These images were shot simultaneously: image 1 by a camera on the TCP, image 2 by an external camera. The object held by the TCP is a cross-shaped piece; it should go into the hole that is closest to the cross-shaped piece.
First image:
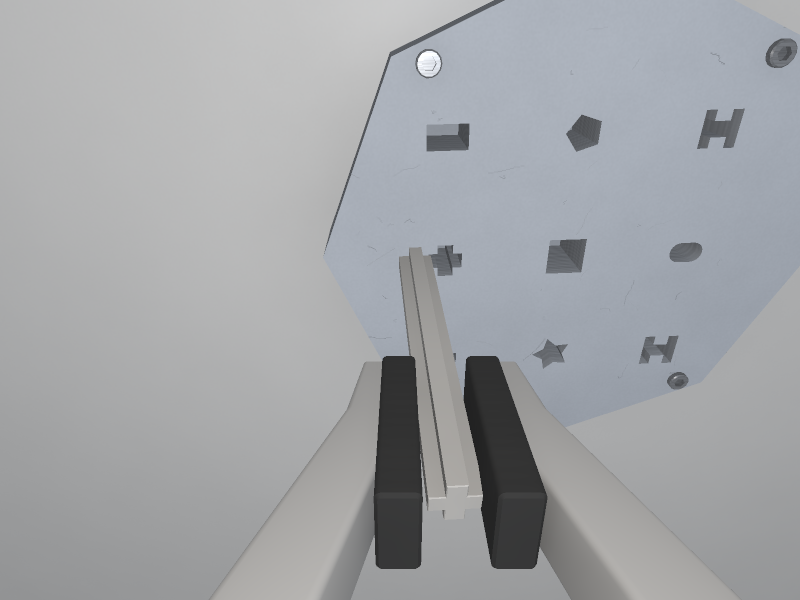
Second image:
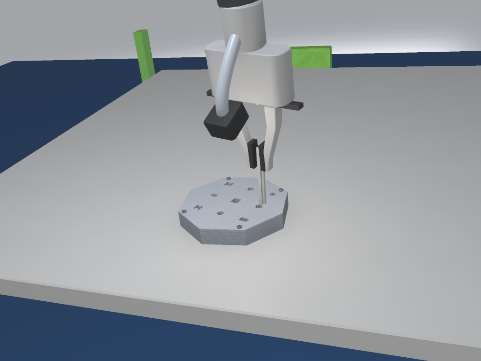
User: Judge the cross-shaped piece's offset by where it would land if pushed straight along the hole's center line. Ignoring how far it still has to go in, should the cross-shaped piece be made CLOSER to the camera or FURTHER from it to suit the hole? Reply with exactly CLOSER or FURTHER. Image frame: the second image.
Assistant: FURTHER

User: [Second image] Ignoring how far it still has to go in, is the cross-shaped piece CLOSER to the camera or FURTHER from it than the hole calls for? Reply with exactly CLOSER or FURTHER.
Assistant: CLOSER

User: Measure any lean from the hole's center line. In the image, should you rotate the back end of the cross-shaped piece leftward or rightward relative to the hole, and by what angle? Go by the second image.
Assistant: Leftward, 2°

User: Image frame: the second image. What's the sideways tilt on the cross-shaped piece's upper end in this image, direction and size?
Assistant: Right, 2°

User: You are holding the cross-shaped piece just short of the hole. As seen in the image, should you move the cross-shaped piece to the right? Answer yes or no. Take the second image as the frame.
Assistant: No

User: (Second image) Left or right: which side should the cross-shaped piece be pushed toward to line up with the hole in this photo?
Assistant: left

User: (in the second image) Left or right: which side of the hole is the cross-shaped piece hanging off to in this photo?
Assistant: right

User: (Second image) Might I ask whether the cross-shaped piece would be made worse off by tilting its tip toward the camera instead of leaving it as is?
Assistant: Yes

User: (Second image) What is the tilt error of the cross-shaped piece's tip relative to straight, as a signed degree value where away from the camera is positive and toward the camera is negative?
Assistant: -5°

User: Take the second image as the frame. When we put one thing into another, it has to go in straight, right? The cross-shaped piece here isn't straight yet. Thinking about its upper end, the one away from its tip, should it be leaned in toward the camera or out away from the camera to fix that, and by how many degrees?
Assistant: In toward the camera, 5 degrees.
